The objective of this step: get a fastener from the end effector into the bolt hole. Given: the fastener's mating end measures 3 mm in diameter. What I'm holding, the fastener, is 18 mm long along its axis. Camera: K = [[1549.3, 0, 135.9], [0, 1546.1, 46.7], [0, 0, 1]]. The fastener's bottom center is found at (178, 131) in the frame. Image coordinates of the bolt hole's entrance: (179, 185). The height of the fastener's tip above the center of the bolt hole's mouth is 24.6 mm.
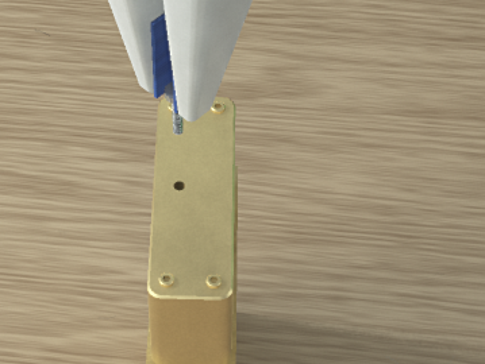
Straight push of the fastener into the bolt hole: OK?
Not yet. Shift the fastener 0.6 mm nearer to the camera. Then push it straight in.
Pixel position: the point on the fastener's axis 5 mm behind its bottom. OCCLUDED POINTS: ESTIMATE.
(177, 120)
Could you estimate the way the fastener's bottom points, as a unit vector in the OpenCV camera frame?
[0.04, 0.69, 0.72]
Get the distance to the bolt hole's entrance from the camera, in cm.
46.8 cm
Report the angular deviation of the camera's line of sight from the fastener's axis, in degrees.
41 deg
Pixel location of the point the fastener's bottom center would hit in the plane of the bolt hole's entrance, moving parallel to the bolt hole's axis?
(179, 184)
